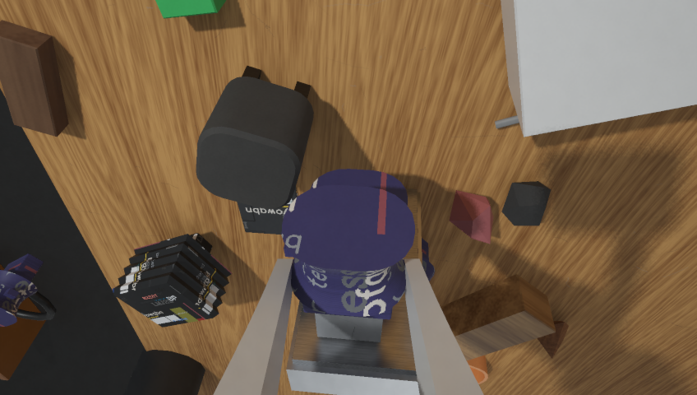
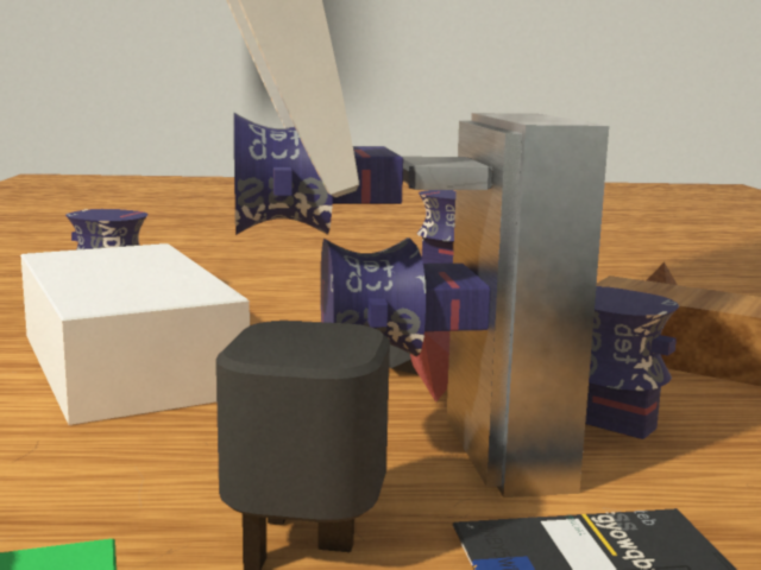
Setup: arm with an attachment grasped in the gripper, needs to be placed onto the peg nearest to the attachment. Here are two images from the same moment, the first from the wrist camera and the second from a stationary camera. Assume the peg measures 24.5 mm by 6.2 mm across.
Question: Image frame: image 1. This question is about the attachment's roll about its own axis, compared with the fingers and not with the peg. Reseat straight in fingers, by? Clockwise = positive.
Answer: -5.4°
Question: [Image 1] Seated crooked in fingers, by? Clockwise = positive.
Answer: +5.4°
